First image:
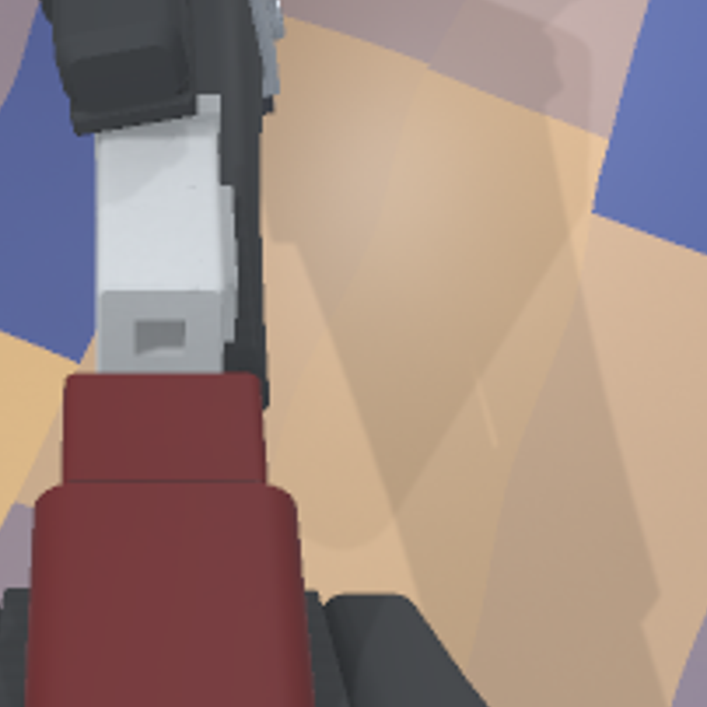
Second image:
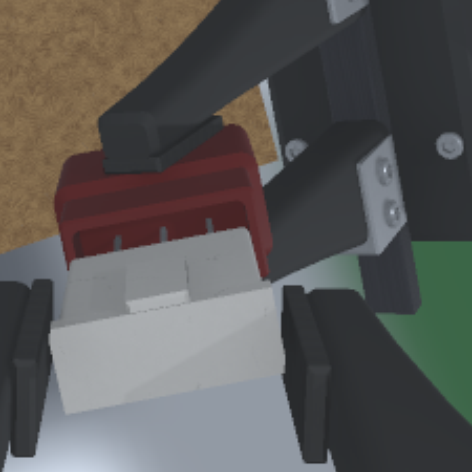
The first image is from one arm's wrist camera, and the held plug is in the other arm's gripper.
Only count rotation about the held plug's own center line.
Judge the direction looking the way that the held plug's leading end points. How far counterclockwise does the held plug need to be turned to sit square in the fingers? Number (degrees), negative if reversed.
-13
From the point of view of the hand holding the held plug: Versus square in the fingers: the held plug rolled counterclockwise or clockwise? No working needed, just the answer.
Counterclockwise
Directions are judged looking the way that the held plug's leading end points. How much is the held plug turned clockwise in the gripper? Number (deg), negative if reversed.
-13
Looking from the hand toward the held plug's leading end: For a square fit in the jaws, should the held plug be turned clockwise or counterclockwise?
Clockwise
